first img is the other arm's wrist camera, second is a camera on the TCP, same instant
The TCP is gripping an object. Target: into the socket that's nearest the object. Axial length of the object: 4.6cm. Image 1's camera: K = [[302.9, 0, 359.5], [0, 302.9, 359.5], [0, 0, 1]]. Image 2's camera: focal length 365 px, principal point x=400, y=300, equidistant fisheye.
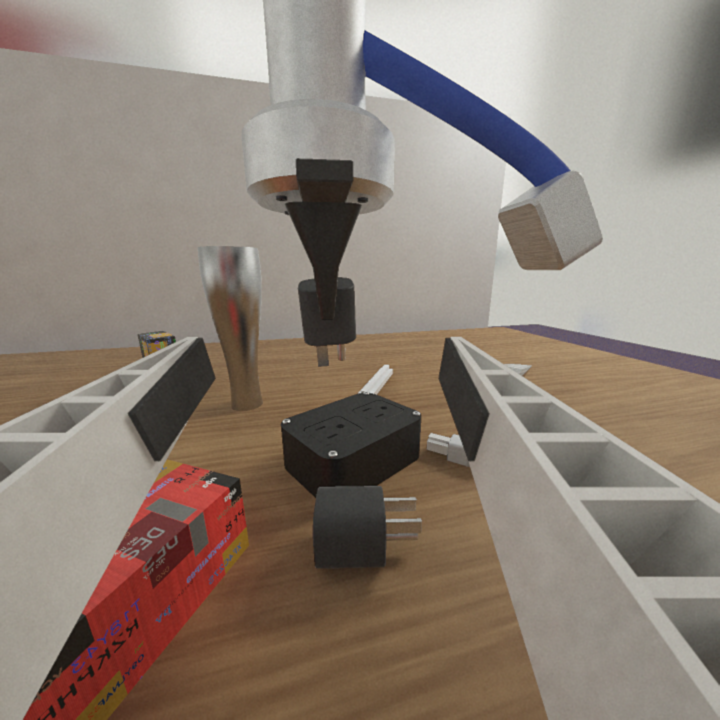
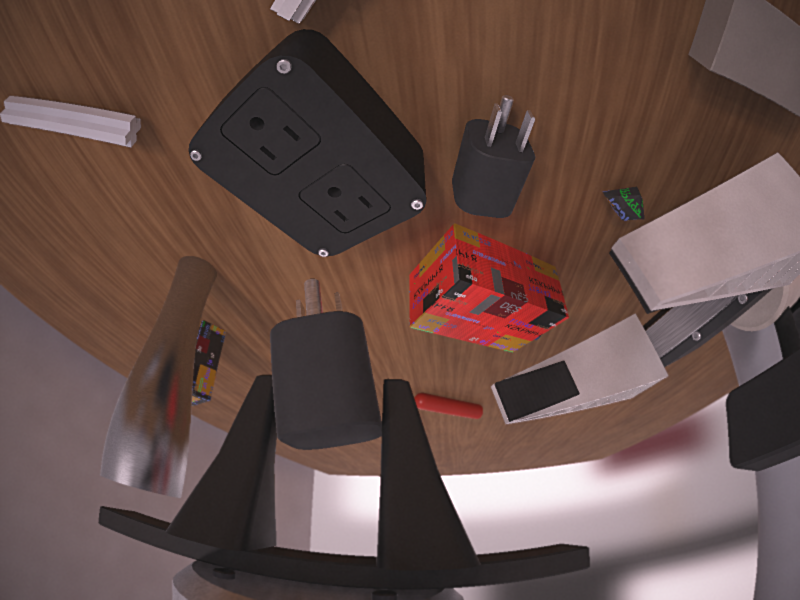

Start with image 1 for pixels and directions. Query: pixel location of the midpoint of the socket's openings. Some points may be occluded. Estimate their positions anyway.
x=333, y=429

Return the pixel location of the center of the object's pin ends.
x=332, y=360

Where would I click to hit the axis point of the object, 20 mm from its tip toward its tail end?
x=329, y=329

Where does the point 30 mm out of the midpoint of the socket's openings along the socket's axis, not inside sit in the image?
x=331, y=384

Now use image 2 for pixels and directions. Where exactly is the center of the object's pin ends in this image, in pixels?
x=315, y=292

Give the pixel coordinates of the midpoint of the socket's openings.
x=344, y=201

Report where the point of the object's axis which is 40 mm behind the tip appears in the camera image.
x=330, y=417

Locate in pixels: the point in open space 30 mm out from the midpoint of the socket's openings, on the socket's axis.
x=335, y=261

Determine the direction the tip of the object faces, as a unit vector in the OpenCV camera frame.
[-0.20, -0.85, 0.50]

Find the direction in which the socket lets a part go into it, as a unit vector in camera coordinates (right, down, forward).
[0.01, -0.84, 0.54]

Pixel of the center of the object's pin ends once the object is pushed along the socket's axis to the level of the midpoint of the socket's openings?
x=332, y=199

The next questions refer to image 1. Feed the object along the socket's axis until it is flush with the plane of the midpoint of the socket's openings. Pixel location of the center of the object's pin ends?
x=334, y=425

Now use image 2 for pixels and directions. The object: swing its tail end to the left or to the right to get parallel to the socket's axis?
left

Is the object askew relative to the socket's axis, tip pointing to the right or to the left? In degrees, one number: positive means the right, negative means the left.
-12

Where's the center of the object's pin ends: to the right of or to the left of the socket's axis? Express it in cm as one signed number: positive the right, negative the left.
-0.46

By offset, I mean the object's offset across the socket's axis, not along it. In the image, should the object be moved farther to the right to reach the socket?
Yes

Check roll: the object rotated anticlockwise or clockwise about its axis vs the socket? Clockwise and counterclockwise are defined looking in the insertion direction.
clockwise

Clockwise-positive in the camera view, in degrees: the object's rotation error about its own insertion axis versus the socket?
35°

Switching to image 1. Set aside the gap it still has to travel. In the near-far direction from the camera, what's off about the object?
It's too far from the camera.

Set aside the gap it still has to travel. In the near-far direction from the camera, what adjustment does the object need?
Move it nearer the camera.

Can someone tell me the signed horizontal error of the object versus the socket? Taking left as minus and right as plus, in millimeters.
+0.9 mm

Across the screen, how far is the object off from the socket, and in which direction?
0.9 mm to the right
